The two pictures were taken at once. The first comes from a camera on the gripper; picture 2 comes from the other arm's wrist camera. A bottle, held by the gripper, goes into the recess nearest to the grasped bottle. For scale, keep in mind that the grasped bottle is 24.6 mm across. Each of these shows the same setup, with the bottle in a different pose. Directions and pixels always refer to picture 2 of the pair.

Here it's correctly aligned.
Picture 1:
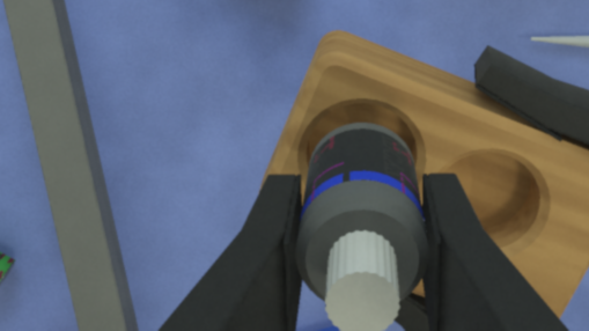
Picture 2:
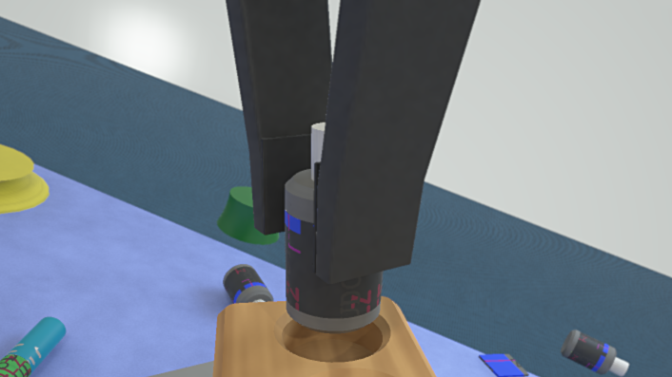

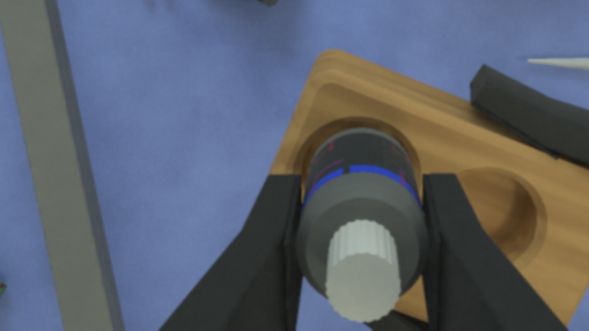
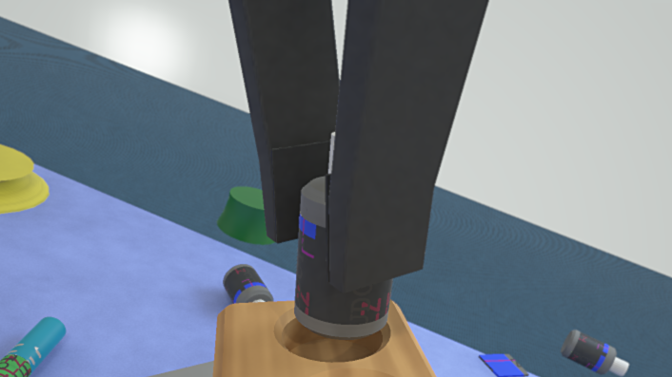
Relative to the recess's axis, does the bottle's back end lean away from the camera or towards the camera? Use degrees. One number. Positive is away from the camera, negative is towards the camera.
2

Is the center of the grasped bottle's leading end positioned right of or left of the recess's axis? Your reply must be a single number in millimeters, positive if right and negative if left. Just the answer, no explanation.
2.0
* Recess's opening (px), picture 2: (332, 328)
